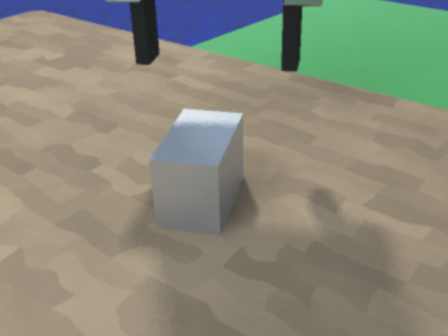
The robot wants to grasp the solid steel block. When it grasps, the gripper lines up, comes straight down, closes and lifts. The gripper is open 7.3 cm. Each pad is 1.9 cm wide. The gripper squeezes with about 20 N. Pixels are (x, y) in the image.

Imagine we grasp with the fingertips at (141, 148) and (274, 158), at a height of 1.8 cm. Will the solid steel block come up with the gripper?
Yes.
